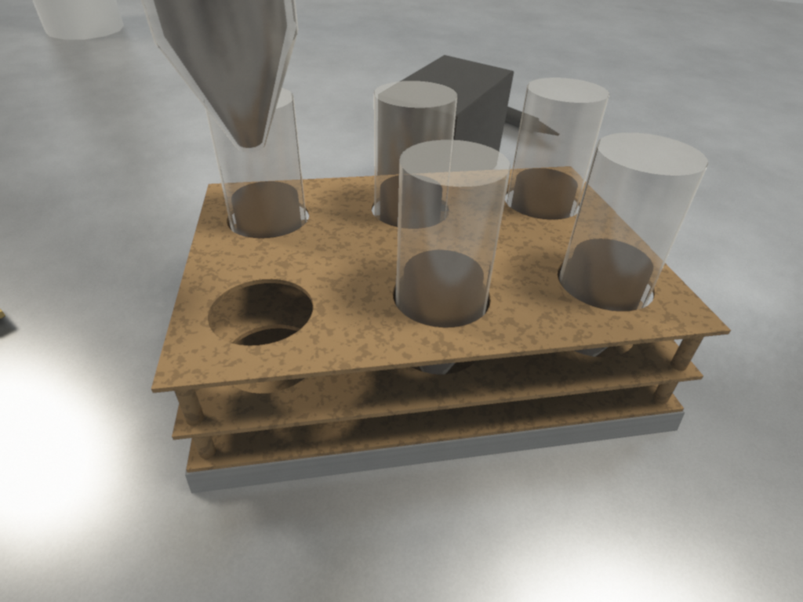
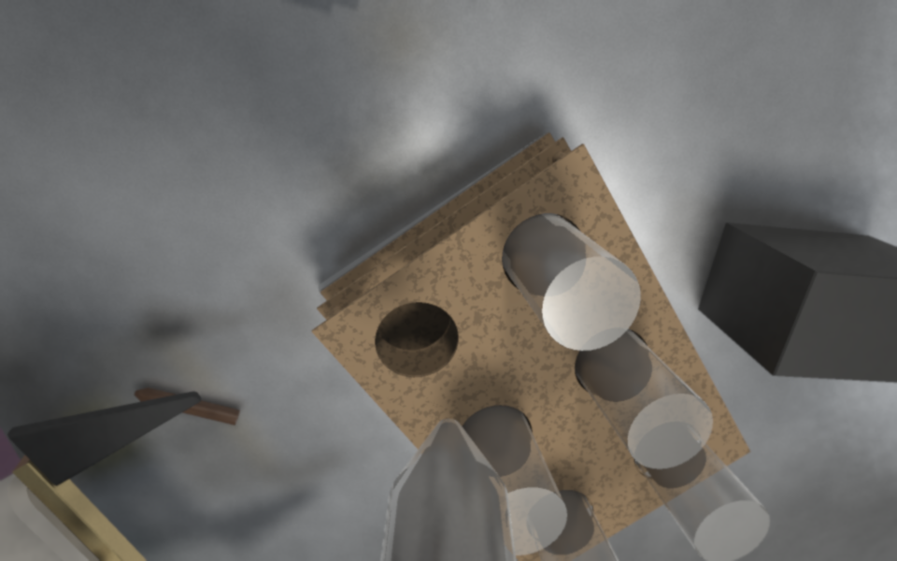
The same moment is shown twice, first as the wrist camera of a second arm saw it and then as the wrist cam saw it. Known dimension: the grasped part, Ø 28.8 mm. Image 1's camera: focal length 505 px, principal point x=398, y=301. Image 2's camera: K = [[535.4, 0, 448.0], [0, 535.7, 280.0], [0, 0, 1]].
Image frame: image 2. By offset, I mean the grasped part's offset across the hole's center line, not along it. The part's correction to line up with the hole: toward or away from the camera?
Toward
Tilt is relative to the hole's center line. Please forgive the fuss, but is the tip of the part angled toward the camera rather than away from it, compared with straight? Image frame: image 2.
Yes
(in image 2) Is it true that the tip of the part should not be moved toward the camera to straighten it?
Yes
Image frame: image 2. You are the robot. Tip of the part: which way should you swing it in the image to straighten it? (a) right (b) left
b
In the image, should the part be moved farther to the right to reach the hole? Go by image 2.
No
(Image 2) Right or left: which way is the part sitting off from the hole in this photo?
right
